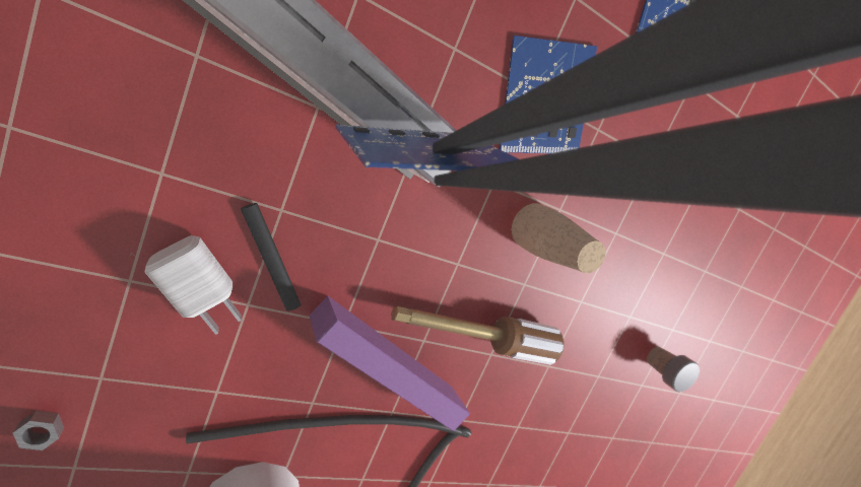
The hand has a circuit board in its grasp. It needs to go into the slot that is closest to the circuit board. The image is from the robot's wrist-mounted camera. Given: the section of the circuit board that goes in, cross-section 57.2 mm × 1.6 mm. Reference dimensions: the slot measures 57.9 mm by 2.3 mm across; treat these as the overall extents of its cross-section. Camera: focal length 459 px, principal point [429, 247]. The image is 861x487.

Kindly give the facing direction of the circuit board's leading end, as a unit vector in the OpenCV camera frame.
[-0.31, -0.40, 0.86]
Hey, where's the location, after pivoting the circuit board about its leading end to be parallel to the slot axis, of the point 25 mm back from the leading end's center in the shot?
[425, 138]
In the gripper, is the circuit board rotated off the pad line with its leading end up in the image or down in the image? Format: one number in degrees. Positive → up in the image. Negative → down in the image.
21
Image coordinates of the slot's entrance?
[404, 110]
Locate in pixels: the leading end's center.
[404, 130]
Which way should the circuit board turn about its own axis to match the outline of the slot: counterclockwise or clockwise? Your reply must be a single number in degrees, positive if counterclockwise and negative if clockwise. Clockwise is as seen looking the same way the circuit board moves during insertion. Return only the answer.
-34
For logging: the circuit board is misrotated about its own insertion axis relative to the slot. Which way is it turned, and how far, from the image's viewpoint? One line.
counterclockwise 34 degrees
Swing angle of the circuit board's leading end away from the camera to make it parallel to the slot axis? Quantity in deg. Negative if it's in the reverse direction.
-2
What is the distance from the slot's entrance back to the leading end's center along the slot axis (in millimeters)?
5.1 mm
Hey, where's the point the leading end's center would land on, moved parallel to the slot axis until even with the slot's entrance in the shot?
[400, 129]
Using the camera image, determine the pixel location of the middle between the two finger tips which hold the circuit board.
[443, 165]
